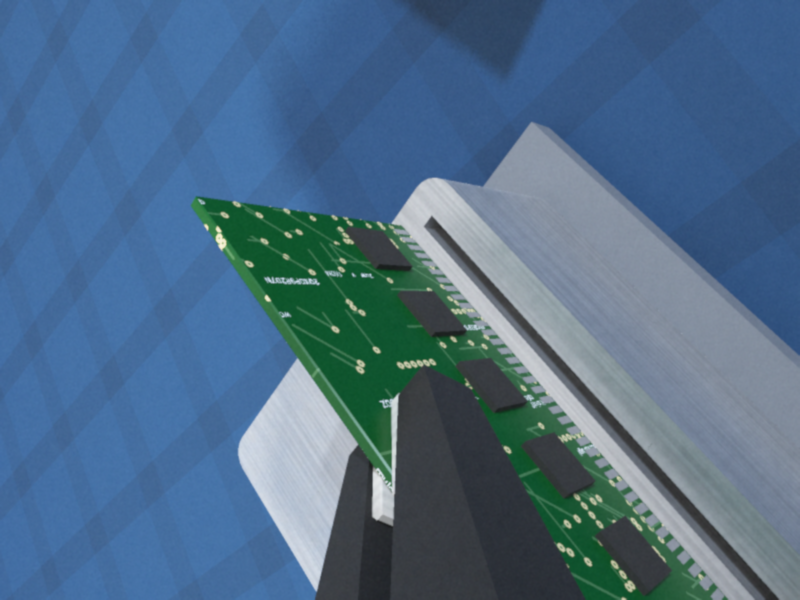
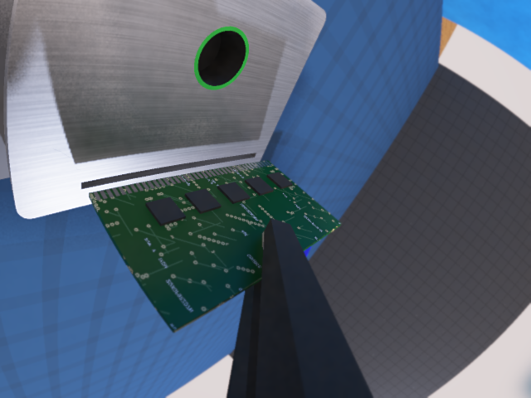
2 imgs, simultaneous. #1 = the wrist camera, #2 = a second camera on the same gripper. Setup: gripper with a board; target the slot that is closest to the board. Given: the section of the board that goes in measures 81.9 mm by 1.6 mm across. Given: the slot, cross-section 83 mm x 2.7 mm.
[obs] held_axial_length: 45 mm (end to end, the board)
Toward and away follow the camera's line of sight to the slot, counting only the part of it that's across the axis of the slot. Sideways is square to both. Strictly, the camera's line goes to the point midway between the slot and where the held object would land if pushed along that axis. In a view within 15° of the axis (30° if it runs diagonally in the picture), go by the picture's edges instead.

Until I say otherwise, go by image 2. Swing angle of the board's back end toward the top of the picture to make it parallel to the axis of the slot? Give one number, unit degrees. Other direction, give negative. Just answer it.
2.2
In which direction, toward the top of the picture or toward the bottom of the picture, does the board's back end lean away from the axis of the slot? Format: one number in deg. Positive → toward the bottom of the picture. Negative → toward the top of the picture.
2.2
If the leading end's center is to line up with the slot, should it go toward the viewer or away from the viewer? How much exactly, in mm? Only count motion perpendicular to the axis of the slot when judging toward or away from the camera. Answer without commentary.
Away, 1.5 mm
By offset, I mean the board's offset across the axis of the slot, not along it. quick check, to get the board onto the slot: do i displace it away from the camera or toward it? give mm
away from the camera, 1.5 mm
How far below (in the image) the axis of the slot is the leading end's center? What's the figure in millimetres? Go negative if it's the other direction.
-1.0
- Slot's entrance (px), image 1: (579, 390)
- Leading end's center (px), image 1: (554, 406)
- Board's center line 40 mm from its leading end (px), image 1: (396, 445)
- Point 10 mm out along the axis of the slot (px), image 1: (550, 398)
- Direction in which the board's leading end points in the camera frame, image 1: [0.60, 0.01, 0.80]
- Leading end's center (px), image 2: (198, 172)
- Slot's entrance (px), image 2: (186, 165)
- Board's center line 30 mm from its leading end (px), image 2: (253, 229)
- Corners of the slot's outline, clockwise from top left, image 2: (83, 181), (255, 152), (253, 157), (83, 189)
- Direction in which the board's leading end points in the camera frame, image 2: [-0.68, -0.63, 0.38]
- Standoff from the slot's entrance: 7.2 mm
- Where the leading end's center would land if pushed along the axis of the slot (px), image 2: (186, 162)
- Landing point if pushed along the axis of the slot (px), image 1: (575, 400)
